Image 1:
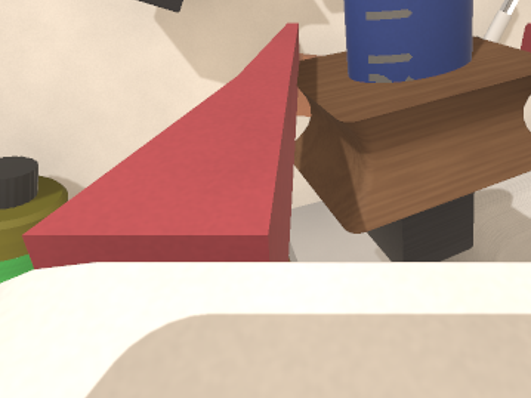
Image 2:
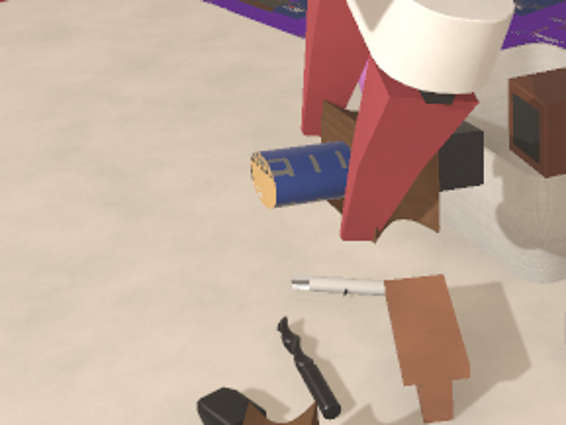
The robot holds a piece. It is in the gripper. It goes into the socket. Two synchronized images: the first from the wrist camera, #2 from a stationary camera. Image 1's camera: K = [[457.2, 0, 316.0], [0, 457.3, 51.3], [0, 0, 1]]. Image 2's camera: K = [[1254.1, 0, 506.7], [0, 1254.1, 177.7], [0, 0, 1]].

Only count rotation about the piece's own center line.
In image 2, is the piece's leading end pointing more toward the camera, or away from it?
Away
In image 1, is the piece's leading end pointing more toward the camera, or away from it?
Away
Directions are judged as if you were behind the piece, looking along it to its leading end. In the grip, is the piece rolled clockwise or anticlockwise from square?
Anticlockwise
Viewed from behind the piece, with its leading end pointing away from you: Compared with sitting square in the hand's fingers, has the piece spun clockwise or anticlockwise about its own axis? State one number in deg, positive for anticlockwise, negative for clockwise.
+23.5
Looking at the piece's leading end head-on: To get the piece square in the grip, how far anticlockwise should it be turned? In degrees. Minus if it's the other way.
+23.5
